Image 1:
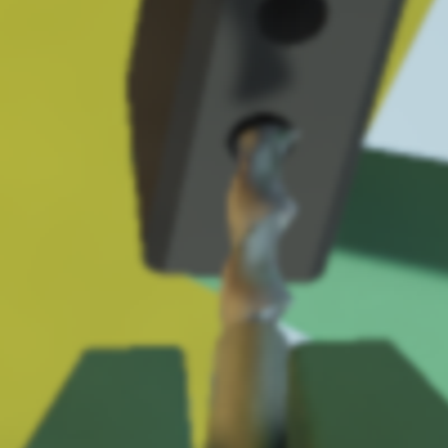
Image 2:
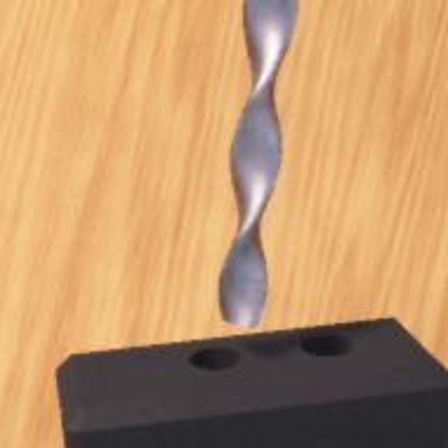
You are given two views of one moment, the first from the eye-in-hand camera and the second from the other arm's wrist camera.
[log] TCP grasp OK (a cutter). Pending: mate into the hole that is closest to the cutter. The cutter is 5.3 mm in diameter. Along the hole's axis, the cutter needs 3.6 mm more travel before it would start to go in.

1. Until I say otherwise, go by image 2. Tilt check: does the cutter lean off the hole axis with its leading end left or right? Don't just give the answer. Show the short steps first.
Leading end at (239, 322)
20 mm back along its center line: (258, 124)
If it were straight, that would be at (236, 128)
The difference has a component of 23.2 px right
At about 10.21 px/mm, that's 23.2 / 10.21 = 2.3 mm
Its rear end leans asin(2.3 / 20) = 7° that way, so its leading end points left
Final answer: left
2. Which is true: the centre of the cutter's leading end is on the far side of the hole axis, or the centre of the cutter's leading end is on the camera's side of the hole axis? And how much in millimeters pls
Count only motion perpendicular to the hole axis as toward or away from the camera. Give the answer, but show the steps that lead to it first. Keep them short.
Image 2: leading end at (239, 322), hole at (215, 358)
Image 1: leading end at (267, 139), hole at (260, 140)
Let g be the gap along the axis, d the offset away from image 2's camera, and s the offset to the right in image 2
s ≈ 2.6 mm
In image 2 it looks 3.7 mm out along the axis: 0.91 g + 0.41 d - 0.01 s = 3.7
In image 1 it looks 0.5 mm across the axis (right is positive): -0.85 d + 0.53 s = 0.5
Solving: g = 3.6 mm, d = 1.0 mm
Final answer: 1.0 mm to the far side
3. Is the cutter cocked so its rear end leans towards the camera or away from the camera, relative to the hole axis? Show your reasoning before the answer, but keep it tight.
If it were straight, the cutter would be seen about 68° from end-on
It's seen about 80° from end-on
Its rear end leans 80 - 68 = 12° away from the camera, so its leading end points towards the camera
Final answer: away
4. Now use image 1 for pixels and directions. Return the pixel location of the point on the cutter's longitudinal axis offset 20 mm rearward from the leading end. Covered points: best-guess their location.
(259, 260)
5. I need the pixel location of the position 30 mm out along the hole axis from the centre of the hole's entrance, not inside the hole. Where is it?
(305, 385)
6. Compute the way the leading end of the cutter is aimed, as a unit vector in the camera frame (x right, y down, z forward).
[0.14, -0.56, 0.81]
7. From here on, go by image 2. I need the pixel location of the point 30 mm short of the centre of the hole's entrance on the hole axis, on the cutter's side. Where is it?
(207, 60)
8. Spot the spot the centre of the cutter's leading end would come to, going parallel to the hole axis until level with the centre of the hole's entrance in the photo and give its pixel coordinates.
(239, 353)
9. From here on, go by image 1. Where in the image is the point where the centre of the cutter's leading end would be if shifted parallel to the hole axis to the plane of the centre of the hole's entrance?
(262, 113)
